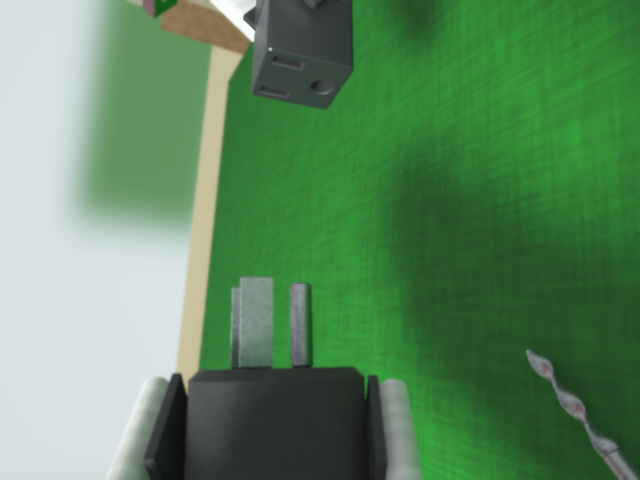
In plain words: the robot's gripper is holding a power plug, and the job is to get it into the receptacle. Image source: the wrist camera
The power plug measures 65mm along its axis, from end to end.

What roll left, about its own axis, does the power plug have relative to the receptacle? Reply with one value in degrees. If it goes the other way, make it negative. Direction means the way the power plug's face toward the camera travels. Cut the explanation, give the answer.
2
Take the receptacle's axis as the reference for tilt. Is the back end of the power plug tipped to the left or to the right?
right
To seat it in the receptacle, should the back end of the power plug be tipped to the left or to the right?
left
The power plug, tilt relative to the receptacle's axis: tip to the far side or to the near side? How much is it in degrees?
1° to the near side
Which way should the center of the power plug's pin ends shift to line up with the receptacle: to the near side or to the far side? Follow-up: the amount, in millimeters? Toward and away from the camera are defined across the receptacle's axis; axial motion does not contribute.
4 mm to the far side
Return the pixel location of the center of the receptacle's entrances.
[300, 82]
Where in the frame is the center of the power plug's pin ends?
[274, 282]
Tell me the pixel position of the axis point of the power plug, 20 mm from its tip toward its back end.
[274, 378]
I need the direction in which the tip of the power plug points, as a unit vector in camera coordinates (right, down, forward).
[-0.02, -0.97, 0.26]
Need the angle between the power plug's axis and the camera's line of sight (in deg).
80
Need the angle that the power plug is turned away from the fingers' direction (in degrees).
41
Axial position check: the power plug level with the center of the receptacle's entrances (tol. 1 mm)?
no
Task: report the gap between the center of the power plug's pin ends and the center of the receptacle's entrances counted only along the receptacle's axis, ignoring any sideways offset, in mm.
53
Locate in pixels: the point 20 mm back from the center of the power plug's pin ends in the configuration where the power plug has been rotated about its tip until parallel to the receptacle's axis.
[271, 378]
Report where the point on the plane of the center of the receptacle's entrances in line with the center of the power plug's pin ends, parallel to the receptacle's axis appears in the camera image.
[281, 73]
